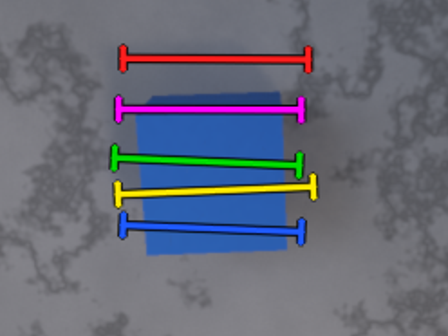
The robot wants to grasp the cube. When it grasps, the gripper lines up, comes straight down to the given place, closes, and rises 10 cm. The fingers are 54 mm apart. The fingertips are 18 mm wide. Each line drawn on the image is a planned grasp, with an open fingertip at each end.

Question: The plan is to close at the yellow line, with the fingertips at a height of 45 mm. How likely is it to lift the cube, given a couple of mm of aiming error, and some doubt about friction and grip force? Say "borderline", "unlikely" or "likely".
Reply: unlikely
